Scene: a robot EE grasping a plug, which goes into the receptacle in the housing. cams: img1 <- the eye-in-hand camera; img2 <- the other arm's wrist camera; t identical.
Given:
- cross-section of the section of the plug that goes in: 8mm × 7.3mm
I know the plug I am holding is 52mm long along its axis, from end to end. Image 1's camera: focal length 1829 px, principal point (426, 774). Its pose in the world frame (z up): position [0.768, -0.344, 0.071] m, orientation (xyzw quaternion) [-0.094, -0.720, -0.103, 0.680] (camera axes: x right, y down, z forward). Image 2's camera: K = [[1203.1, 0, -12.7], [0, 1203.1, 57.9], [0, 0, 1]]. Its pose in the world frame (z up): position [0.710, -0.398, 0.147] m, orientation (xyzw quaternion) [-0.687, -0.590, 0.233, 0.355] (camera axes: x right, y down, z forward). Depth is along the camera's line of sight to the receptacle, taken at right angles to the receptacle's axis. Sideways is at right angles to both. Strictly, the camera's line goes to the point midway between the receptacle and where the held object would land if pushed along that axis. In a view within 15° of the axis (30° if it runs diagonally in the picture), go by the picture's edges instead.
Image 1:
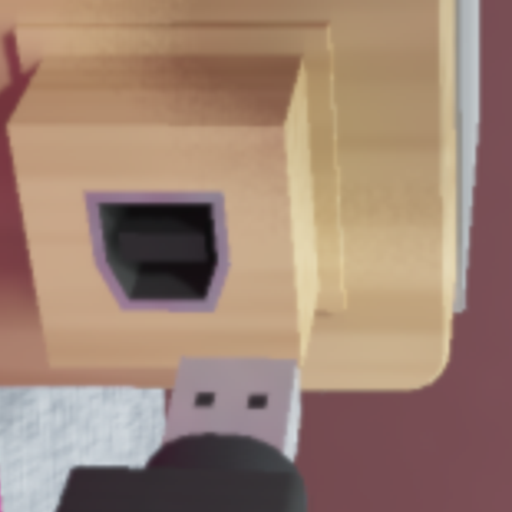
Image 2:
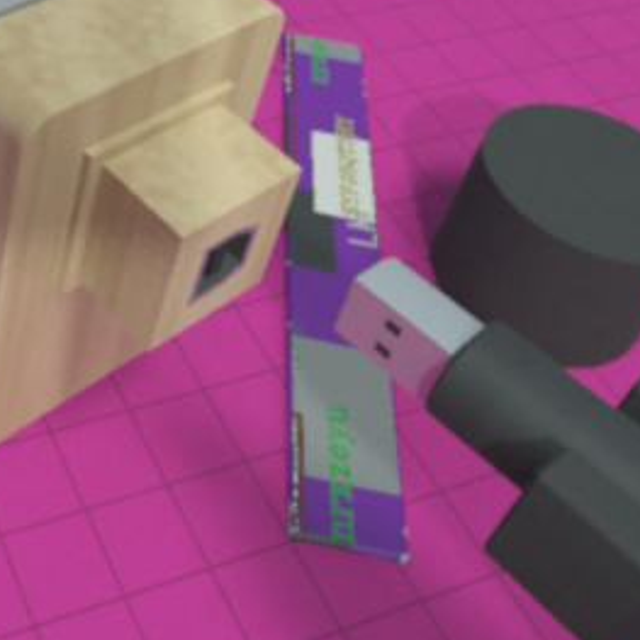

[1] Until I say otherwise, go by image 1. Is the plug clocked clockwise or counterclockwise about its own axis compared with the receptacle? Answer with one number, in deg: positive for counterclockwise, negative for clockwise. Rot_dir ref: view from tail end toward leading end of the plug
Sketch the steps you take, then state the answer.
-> Across its leading end, its midline runs from (185, 400) to (300, 403)
Matched to the receptacle, that would run from (186, 402) to (299, 401)
So it's rolled about 2° clockwise
Final answer: -2
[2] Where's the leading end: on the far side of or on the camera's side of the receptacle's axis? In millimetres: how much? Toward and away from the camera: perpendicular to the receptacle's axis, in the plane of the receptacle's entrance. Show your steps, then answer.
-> Image 1: leading end at (242, 402), receptacle at (161, 252)
Image 2: leading end at (364, 288), receptacle at (224, 261)
Let g be the gap along the axis, d the offset away from image 1's camera, and s the offset to the right in image 1
s ≈ 8.6 mm
In image 1 it looks 7.3 mm out along the axis: 0.48 g + 0.88 d - 0.06 s = 7.3
In image 2 it looks 12.5 mm out along the axis: 0.94 g + 0.3 d - 0.17 s = 12.5
Solving: g = 14.6 mm, d = 0.9 mm
Final answer: 0.9 mm to the far side
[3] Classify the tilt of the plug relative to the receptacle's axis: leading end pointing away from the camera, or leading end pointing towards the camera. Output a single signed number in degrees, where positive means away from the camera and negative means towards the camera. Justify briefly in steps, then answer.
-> Leading end at (242, 402)
10 mm back along its center line: (228, 484)
If it were straight, that would be at (223, 481)
The difference has a component of 1.4 px away from the camera
At about 12.7 px/mm, that's 1.4 / 12.7 = 0.1 mm
Its tail end leans asin(0.1 / 10) = 1° that way, so its leading end points towards the camera
Final answer: -1
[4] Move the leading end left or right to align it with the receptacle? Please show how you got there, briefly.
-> Leading end at (242, 402), receptacle at (161, 252)
Gap along the axis ≈ 14.7 mm
Pushed straight in, it lands at (267, 301)
Its miss has a component of 116.1 px right
Scale that way ≈ 13.53 px/mm
Offset = 116.1 / 13.53 = 8.6 mm
Final answer: Left
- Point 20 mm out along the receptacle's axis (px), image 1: (112, 391)
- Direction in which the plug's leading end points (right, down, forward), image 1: [0.03, -0.69, 0.73]
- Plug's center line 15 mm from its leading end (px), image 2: (486, 385)
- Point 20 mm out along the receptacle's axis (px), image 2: (359, 384)
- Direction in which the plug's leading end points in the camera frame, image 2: [-0.62, -0.53, 0.58]
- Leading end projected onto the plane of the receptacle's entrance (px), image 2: (263, 202)
